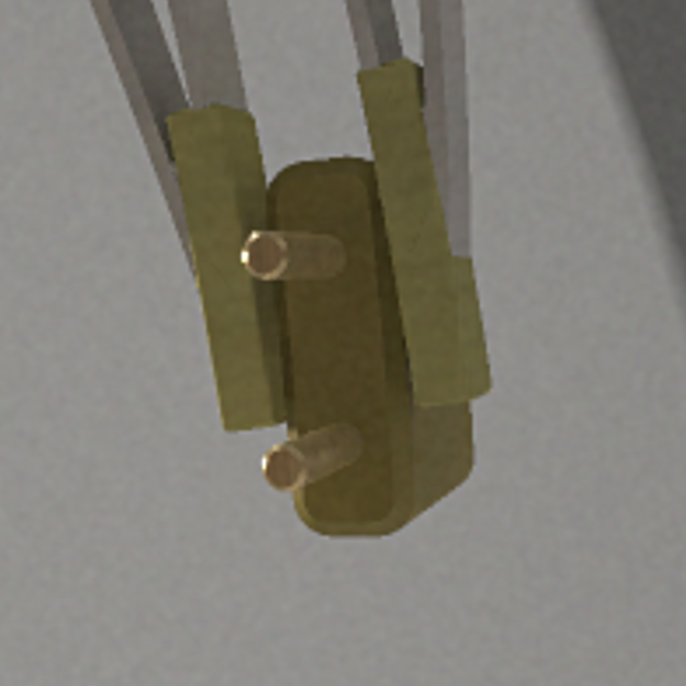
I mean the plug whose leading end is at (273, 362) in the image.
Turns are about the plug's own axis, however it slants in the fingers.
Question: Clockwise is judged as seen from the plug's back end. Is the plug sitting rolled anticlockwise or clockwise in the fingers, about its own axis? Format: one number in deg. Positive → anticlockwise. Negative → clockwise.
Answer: 5
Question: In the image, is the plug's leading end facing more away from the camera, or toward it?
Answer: Toward
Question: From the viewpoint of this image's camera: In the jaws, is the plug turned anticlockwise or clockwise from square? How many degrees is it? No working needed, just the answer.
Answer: 5° clockwise
